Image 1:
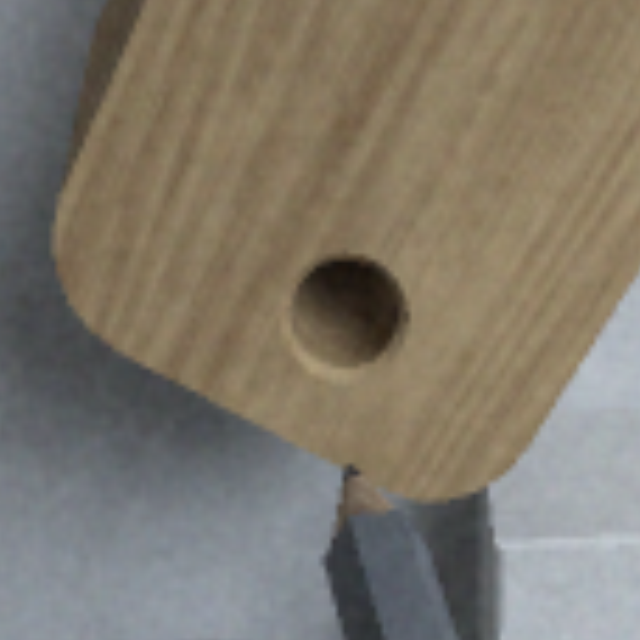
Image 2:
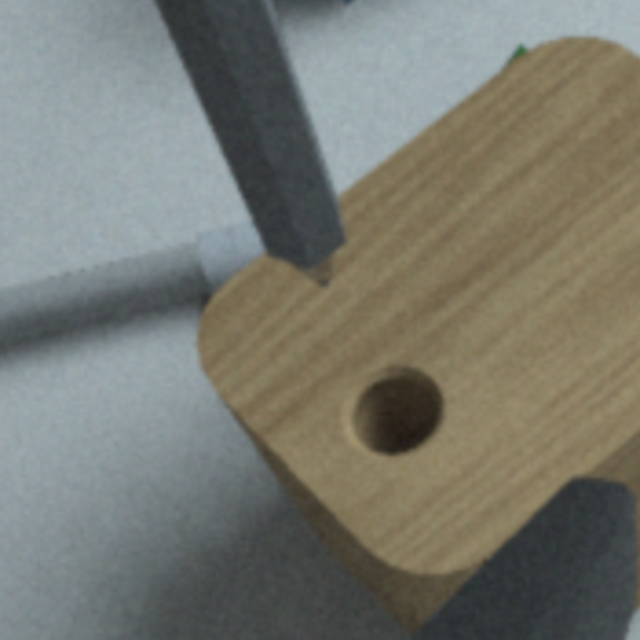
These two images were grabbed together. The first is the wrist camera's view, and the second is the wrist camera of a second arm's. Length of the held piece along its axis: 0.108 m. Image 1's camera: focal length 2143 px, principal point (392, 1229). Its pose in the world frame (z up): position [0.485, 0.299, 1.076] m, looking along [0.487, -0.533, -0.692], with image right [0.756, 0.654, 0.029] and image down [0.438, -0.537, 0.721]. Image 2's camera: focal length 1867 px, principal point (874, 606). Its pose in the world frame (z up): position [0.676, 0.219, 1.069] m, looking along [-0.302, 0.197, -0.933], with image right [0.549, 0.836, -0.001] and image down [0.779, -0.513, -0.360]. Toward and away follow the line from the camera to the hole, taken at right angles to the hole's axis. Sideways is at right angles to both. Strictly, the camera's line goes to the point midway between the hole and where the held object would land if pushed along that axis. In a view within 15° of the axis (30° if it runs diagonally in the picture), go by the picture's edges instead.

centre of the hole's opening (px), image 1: (344, 319)
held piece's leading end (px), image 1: (349, 468)
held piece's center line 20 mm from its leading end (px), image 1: (387, 593)
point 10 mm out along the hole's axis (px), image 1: (345, 362)
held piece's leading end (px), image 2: (324, 282)
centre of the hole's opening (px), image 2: (392, 412)
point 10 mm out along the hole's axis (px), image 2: (373, 375)
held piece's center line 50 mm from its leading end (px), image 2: (233, 47)
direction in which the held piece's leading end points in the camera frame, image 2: [-0.12, 0.25, 0.96]
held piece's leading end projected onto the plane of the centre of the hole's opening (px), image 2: (393, 412)
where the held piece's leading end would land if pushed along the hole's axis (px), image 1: (344, 320)
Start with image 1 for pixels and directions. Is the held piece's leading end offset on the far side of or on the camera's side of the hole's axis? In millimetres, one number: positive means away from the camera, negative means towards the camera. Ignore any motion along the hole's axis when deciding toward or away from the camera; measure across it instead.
+0.1
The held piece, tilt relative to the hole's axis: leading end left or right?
left
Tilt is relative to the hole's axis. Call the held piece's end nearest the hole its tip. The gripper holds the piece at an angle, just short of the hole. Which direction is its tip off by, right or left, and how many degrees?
Left, 9 degrees
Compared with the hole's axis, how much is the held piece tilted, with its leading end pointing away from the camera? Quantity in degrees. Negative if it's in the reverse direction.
-5
